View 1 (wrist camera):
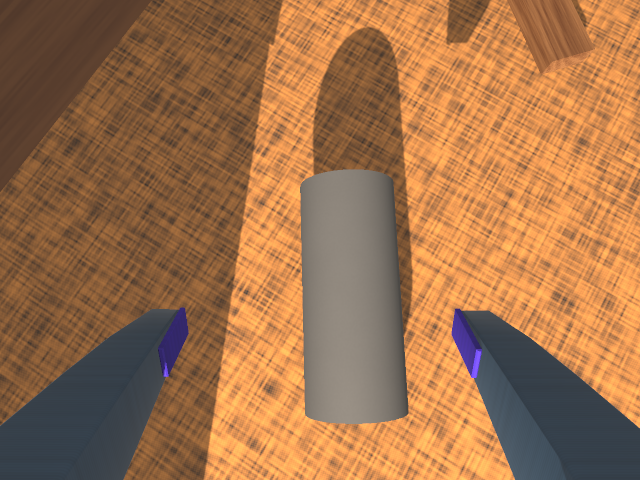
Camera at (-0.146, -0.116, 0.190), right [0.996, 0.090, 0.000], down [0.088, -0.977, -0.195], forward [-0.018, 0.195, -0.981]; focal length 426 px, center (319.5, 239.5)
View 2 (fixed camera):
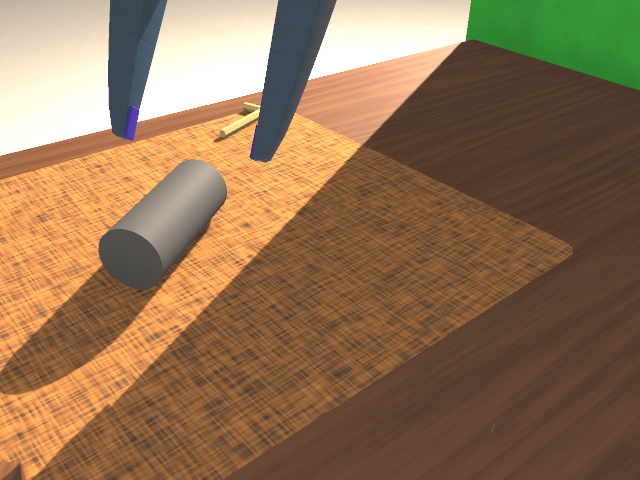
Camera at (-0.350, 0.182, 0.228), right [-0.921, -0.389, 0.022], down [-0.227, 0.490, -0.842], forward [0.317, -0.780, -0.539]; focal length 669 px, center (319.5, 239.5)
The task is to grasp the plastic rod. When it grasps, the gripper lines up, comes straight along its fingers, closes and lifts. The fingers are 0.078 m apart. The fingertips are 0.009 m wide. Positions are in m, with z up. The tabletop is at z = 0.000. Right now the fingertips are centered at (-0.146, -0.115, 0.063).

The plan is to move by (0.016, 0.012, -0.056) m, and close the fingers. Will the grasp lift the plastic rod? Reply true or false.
true

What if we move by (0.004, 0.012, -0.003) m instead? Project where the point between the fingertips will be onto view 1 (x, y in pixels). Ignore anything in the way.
(337, 281)
